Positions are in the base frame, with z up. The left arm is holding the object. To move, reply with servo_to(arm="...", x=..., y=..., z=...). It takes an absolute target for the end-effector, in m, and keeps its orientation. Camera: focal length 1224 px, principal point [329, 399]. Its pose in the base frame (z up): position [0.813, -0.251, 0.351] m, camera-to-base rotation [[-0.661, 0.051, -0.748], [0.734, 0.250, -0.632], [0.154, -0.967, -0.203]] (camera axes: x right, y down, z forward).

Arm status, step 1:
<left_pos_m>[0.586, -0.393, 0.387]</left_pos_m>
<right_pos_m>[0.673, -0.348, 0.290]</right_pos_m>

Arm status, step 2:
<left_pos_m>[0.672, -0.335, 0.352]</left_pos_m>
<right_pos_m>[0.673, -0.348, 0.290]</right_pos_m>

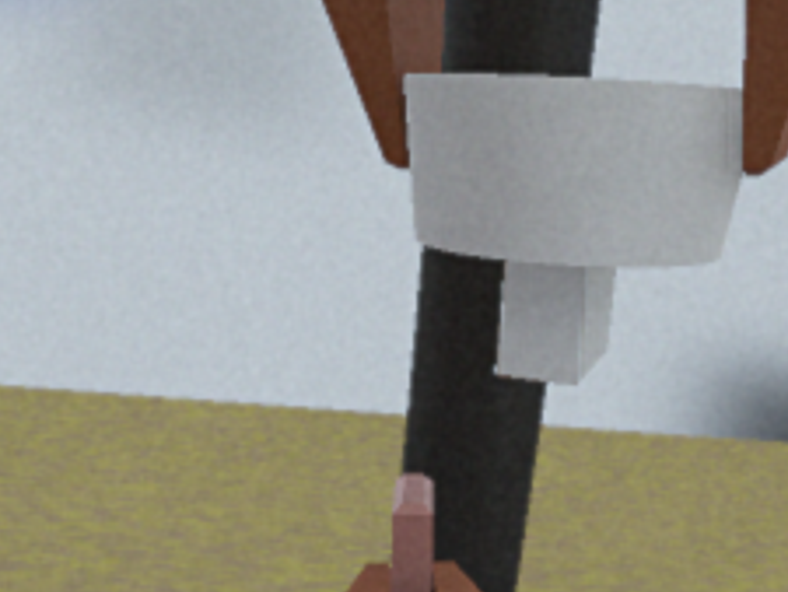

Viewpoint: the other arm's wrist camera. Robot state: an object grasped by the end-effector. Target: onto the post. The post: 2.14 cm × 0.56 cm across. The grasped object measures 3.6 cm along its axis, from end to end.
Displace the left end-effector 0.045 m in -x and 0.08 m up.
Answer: servo_to(arm="left", x=0.627, y=-0.335, z=0.432)
